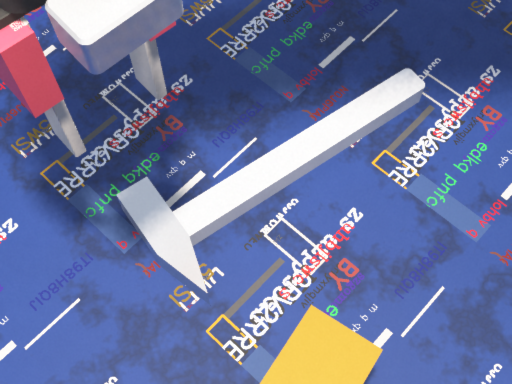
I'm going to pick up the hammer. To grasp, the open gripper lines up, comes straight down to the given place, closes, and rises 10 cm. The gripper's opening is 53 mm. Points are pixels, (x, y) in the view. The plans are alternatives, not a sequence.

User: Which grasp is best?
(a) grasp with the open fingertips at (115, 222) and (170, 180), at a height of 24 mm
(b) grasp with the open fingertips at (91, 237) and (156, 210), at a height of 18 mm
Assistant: (a)

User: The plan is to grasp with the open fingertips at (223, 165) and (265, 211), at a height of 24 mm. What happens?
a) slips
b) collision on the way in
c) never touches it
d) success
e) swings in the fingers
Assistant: c

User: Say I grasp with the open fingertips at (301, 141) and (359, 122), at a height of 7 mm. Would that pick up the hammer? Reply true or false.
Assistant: false

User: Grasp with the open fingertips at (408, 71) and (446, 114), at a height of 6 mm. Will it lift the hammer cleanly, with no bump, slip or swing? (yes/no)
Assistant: no

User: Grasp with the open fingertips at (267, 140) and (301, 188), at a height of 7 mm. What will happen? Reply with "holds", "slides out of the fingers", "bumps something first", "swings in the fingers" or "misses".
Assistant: swings in the fingers

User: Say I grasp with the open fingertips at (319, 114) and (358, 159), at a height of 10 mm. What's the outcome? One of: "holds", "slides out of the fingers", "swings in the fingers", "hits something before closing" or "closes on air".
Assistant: swings in the fingers
